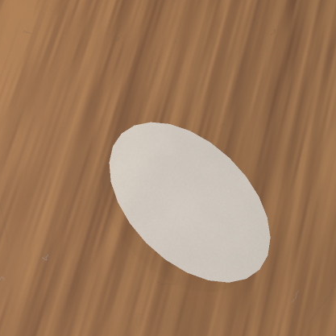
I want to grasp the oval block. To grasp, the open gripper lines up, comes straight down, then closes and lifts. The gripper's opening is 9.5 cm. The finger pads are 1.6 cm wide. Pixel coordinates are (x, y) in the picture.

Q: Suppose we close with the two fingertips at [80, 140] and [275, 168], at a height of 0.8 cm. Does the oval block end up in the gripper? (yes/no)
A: no
